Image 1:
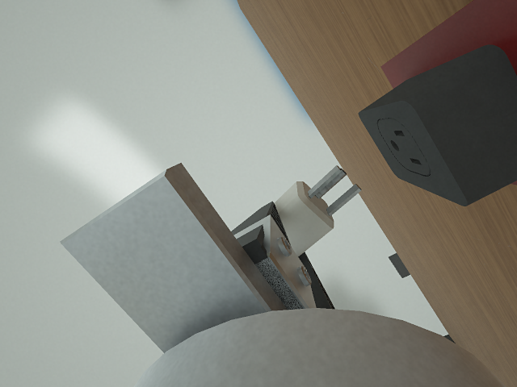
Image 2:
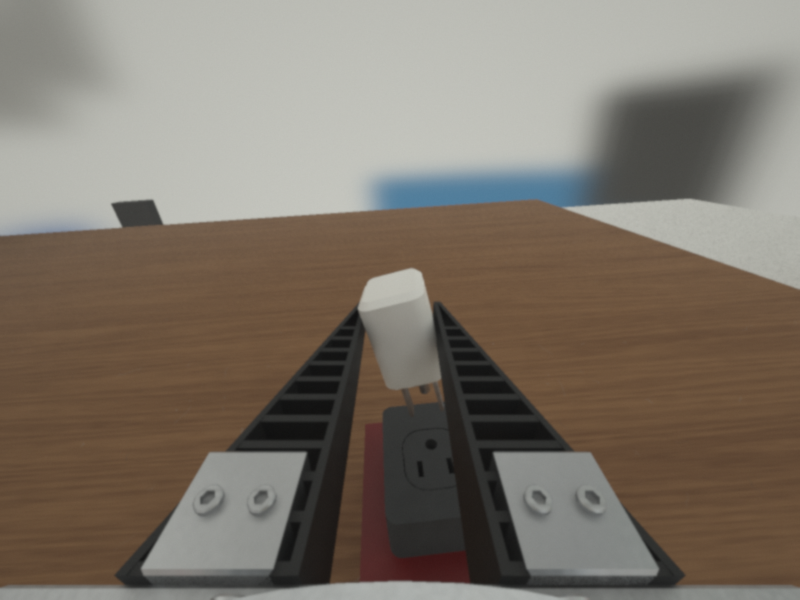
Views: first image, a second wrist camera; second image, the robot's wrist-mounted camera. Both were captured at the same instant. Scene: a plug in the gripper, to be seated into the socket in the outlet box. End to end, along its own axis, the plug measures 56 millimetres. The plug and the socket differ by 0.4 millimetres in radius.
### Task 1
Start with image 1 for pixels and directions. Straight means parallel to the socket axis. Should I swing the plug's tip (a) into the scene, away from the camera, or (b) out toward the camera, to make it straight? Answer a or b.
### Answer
a
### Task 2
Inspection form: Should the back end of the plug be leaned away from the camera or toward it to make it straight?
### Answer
The back end should be leaned 7° toward the camera.
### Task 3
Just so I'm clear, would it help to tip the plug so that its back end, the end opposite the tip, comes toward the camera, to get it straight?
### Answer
Yes
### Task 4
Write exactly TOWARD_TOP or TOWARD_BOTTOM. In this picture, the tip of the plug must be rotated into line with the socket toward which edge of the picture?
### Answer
TOWARD_BOTTOM
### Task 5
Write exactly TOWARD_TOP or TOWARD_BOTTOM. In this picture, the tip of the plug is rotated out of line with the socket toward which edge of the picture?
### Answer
TOWARD_TOP
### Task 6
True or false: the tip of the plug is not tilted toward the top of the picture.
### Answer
False
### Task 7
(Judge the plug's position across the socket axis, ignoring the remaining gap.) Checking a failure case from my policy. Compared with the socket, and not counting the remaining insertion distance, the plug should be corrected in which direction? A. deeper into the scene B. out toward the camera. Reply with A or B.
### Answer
B
